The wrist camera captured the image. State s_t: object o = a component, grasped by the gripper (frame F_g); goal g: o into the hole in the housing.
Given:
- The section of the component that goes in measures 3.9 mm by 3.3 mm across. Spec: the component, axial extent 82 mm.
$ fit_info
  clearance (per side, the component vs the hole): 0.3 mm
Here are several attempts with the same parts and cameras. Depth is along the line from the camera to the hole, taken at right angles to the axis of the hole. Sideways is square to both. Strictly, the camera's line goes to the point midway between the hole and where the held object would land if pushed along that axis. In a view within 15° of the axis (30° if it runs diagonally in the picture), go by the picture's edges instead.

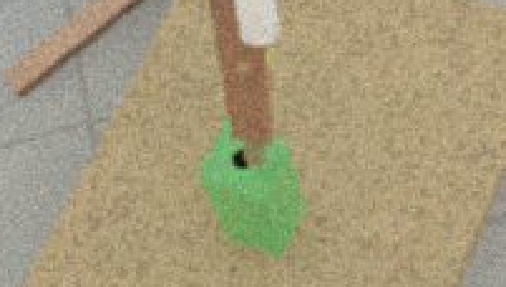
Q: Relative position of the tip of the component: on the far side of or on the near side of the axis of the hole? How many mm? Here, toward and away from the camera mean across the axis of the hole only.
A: near side, 2.0 mm

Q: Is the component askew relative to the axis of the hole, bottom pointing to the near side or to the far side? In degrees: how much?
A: far side, 5°
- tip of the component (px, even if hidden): (256, 158)
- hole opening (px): (242, 158)

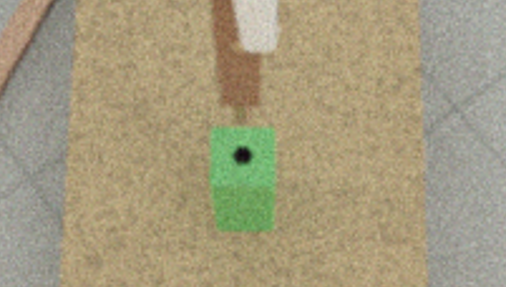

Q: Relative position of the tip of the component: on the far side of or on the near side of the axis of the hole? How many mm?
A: near side, 1.6 mm

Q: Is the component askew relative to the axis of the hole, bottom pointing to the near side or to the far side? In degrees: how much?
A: far side, 6°
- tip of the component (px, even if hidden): (241, 117)
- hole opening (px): (242, 155)

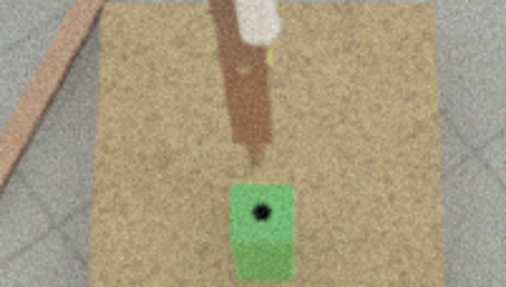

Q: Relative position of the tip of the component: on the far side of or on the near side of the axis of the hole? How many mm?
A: 0.0 mm

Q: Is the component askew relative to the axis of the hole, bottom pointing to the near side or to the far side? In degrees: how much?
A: 0°
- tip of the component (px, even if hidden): (256, 160)
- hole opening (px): (261, 212)

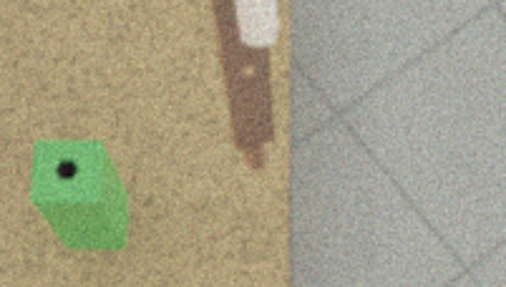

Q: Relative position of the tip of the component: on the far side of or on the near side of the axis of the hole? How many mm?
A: near side, 13.9 mm

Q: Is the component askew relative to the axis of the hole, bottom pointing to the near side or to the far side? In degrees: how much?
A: 0°
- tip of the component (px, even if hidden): (256, 162)
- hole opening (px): (66, 170)

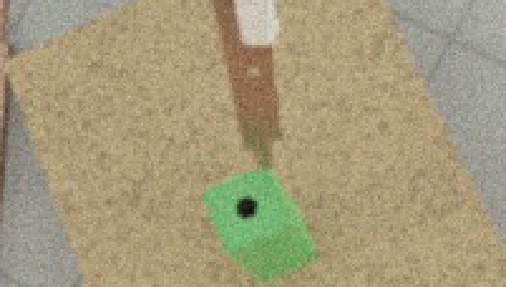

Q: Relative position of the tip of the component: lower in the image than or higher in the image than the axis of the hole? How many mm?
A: higher, 7.4 mm

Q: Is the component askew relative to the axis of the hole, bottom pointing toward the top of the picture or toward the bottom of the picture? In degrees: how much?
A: down, 4°

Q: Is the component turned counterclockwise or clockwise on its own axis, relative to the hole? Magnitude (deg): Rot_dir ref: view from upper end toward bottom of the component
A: clockwise, 4°
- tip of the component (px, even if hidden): (265, 162)
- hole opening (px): (246, 207)
